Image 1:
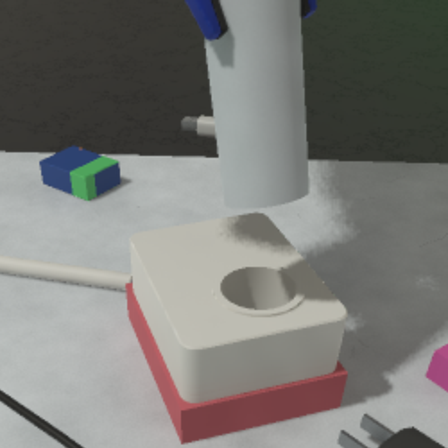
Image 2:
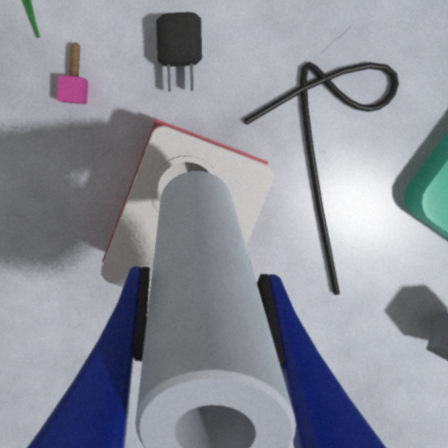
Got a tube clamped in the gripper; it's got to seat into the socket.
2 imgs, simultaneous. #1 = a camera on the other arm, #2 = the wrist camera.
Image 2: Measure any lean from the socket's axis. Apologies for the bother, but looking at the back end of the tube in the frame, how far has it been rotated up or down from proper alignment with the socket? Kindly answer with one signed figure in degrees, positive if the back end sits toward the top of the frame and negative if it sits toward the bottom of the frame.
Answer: -16°

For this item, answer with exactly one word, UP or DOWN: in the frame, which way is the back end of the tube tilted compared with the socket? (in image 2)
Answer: DOWN

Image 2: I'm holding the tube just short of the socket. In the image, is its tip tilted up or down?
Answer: Up

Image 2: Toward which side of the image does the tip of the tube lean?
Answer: Right

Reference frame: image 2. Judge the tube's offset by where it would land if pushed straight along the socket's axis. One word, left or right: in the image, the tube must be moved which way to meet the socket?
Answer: left

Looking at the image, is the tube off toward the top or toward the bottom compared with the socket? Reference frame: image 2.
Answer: It's off toward the top of the image.
